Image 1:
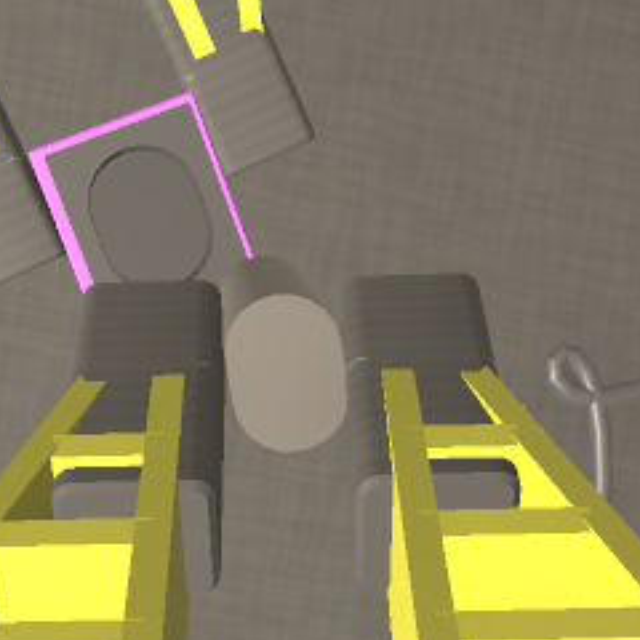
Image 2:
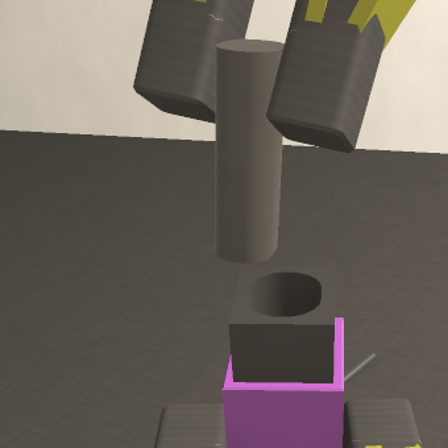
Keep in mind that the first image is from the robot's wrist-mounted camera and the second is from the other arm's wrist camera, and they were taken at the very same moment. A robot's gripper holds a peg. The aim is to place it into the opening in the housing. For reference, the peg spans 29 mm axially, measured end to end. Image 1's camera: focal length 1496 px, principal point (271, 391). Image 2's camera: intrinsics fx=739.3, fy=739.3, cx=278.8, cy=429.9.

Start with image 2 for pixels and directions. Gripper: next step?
Swing the peg's back end 5° to the left and 3° toward the viewer, pivoting on its tip. Twist it 11° anticlockwise, as seen from its back end. Shift the peg 5 mm to the right and 13 mm toward the viewer. Then slide it straight in.

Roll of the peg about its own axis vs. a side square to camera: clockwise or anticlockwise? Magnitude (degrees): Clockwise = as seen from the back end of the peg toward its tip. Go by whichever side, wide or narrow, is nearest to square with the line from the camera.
Clockwise, 16°

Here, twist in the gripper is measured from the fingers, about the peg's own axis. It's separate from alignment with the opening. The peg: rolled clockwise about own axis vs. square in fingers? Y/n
No
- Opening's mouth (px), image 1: (151, 218)
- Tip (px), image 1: (267, 319)
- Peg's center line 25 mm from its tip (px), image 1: (284, 365)
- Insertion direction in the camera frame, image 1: [-0.11, -0.10, 0.99]
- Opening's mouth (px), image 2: (285, 293)
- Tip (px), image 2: (246, 248)
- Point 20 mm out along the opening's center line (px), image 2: (281, 151)
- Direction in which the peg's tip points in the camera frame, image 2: [-0.05, 0.82, 0.57]
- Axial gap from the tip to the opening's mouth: 1 mm
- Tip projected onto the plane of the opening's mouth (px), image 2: (247, 255)
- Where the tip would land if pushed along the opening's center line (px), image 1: (265, 318)

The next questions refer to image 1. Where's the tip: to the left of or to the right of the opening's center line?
Right

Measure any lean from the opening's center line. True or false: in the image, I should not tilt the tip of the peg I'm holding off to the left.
False
